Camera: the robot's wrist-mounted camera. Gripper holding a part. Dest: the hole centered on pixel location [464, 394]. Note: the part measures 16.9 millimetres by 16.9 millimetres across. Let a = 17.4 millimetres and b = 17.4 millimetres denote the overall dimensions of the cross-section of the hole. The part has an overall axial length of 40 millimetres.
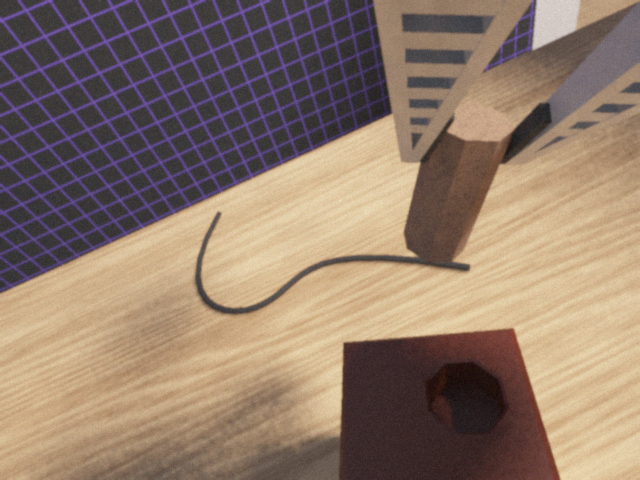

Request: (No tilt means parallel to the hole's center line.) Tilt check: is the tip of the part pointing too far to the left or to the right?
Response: left
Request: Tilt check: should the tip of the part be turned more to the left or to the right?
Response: right
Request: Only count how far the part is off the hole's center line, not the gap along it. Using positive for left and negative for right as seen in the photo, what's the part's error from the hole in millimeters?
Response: +4.2 mm
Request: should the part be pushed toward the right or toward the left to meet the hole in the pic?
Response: toward the right
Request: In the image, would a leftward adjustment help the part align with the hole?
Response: No
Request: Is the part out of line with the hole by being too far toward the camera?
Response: No
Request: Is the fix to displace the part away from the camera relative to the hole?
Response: No
